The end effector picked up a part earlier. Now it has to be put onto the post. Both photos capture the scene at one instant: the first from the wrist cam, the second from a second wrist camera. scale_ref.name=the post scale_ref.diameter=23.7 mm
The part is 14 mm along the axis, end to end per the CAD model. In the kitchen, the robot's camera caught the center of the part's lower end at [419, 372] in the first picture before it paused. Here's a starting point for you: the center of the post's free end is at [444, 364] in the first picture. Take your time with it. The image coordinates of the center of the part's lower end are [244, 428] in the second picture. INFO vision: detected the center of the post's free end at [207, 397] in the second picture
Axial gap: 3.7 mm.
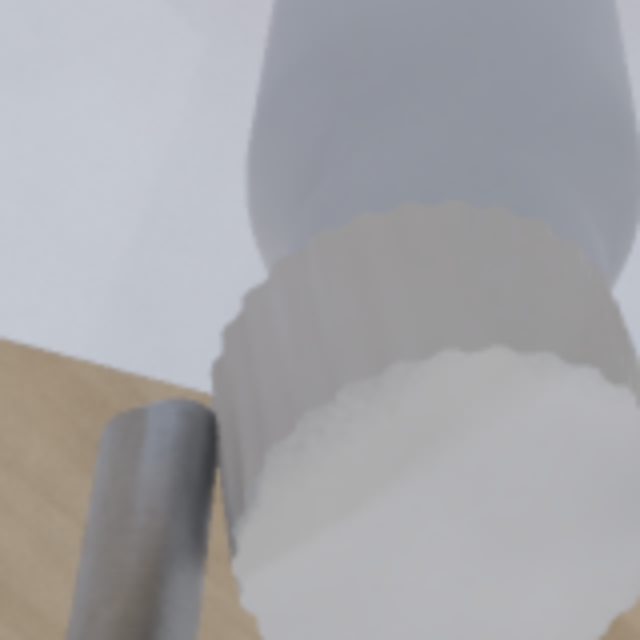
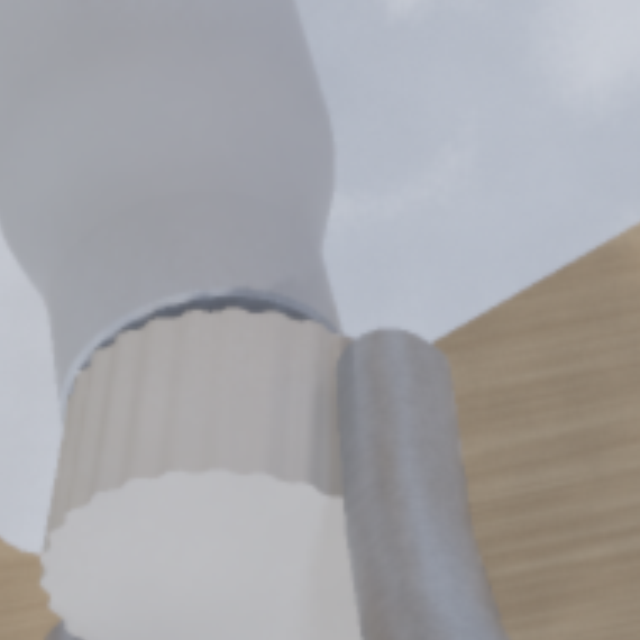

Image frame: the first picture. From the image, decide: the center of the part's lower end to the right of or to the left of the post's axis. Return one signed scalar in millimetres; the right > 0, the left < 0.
-2
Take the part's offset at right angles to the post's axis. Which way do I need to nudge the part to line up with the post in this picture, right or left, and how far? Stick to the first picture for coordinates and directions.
Right, 2 mm
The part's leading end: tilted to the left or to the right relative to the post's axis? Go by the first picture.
Left
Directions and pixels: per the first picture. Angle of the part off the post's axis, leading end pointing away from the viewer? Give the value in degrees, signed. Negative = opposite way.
-9.1
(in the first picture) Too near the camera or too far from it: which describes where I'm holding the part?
Too near the camera.
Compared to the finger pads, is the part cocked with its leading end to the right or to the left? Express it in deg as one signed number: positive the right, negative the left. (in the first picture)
-10.1
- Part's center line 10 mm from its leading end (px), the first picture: [446, 478]
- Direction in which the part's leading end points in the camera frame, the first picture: [-0.17, -0.42, 0.89]
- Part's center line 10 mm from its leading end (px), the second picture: [234, 536]
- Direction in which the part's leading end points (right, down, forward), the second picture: [0.07, -0.61, 0.79]
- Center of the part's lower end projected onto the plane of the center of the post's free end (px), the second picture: [236, 391]
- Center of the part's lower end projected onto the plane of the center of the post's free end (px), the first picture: [420, 343]
